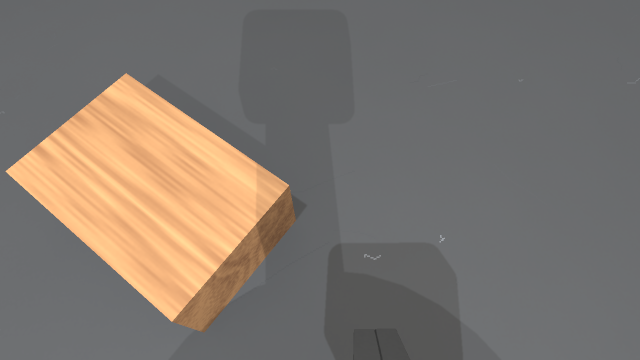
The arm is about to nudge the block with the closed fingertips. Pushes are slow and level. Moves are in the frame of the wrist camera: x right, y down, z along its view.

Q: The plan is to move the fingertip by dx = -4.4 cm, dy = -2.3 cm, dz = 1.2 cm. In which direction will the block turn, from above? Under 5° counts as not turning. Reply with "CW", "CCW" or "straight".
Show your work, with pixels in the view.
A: The push goes from [372, 358] to [179, 238].
In the view, it goes mostly left.
The center of mass is at [163, 198].
The push's line passes below the center of mass.
Pushing left, below the center of mass, turns it clockwise.
Answer: CW

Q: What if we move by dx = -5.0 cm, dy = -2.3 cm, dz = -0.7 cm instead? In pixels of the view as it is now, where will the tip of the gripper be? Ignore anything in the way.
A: [115, 253]
